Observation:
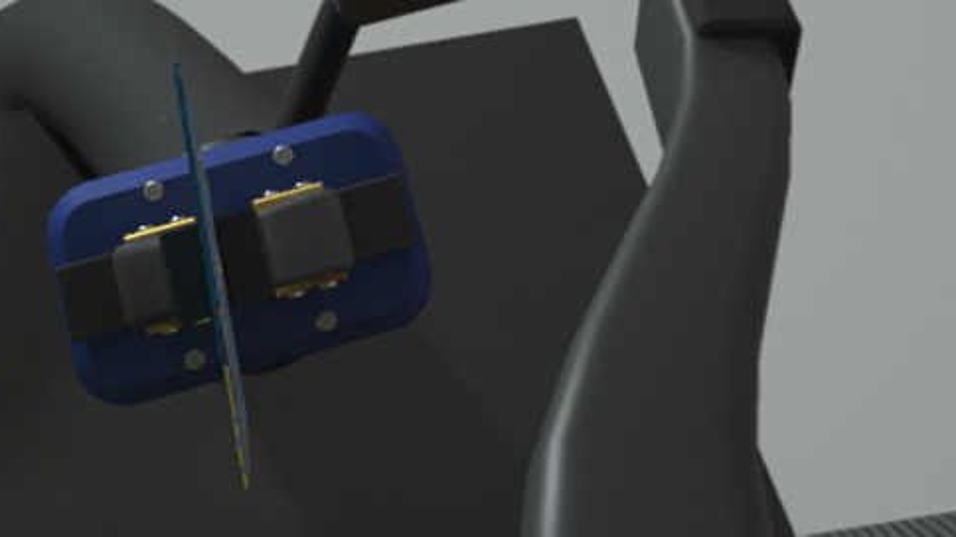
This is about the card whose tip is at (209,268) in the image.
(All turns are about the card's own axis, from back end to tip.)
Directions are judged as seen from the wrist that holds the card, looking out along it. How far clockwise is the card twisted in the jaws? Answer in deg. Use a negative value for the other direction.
-4
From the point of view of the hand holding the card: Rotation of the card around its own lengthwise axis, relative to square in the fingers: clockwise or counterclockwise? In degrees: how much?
4° counterclockwise
